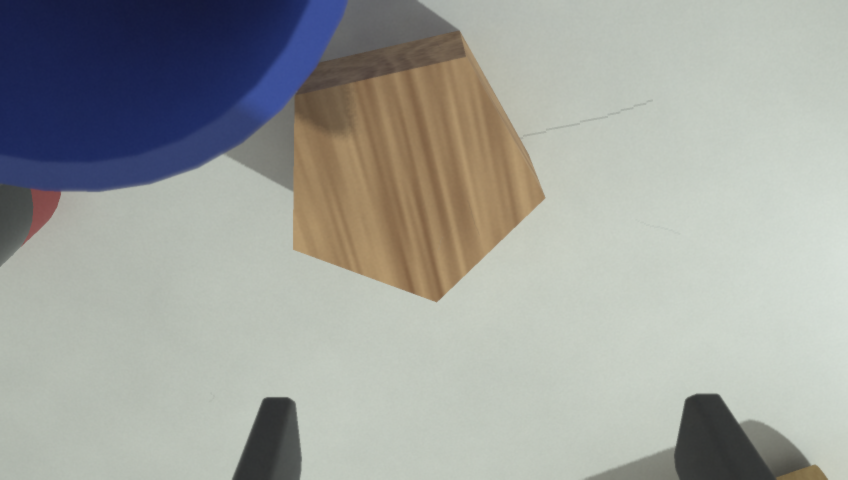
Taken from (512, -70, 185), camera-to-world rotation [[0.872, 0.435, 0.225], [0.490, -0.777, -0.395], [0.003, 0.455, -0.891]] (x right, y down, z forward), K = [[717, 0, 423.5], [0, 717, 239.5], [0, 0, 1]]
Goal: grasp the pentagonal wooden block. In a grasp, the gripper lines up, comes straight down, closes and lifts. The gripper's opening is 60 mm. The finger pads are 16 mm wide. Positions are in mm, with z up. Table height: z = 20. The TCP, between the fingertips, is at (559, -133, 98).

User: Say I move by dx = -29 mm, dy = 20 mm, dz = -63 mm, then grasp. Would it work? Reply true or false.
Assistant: true

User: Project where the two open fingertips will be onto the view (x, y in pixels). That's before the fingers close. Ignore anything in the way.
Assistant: (260, 116) and (539, 114)

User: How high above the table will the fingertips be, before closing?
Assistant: 15 mm
